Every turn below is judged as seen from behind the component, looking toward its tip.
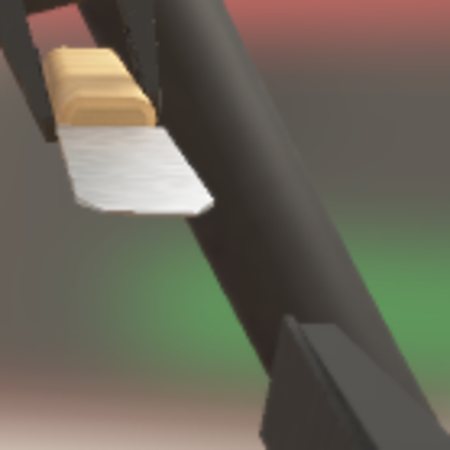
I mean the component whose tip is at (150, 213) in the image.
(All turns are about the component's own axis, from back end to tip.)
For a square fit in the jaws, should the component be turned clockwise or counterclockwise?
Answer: clockwise
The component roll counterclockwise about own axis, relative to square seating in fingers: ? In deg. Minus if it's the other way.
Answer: 15
